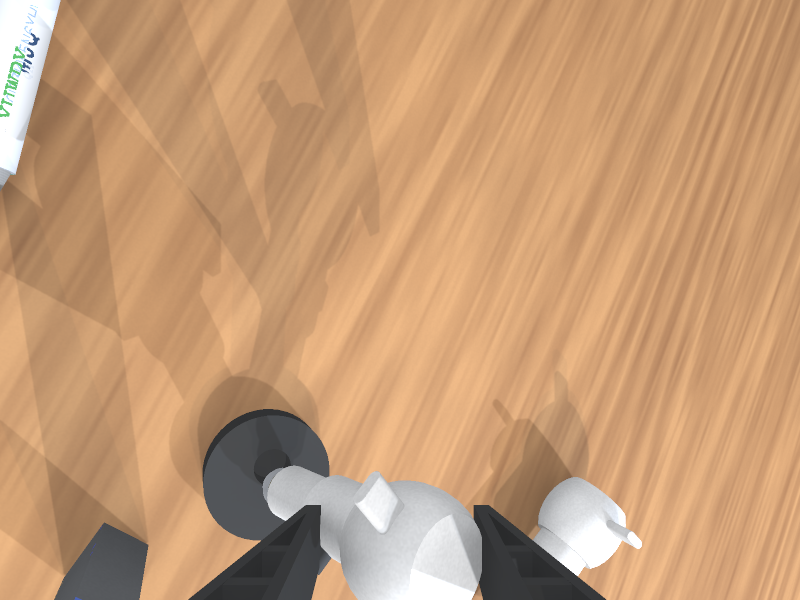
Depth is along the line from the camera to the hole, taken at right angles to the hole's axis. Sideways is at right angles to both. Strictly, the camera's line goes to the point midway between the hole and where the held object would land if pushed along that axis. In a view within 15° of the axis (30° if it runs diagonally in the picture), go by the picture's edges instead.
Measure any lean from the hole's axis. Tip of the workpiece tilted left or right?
Left
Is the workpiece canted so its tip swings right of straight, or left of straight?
Left
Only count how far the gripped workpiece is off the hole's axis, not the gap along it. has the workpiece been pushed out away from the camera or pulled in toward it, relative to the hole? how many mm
pushed out away from the camera, 4 mm
